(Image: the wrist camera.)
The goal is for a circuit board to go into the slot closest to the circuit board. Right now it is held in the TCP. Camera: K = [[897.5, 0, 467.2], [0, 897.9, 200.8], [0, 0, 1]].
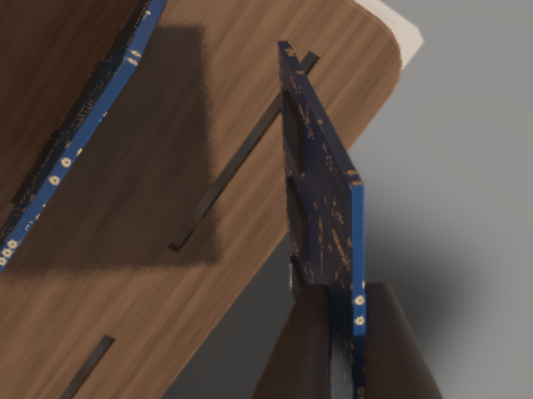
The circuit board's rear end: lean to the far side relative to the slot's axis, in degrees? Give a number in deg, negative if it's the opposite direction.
-1
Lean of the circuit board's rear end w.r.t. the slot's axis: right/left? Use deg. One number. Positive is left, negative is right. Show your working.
Leading end at x=289, y=170
50 mm back along its center line: x=352, y=341
If it were straight, that would be at x=291, y=352
The difference has a component of 60.7 px right
At about 8.55 px/mm, that's 60.7 / 8.55 = 7.1 mm
Its rear end leans asin(7.1 / 50) = 8° that way, so its leading end points left
Final answer: -8
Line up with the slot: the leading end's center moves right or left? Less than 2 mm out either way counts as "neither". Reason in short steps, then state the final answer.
Leading end at x=289, y=170, slot at x=241, y=155
Gap along the axis ≈ 8.6 mm
Pushed straight in, it lands at x=288, y=149
Its miss has a component of 47.4 px right
Scale that way ≈ 5.91 px/mm
Offset = 47.4 / 5.91 = 8.0 mm
Final answer: Left
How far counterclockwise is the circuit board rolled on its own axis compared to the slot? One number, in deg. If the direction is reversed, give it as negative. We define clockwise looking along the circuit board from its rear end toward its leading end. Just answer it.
36
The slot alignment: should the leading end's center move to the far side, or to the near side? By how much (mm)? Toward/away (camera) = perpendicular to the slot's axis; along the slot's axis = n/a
Far side, 1.7 mm
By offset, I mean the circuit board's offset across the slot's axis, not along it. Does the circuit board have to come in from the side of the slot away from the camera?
No
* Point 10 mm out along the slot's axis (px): x=238, y=181
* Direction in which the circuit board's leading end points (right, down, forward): [-0.32, -0.44, 0.84]
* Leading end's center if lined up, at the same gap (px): x=238, y=177
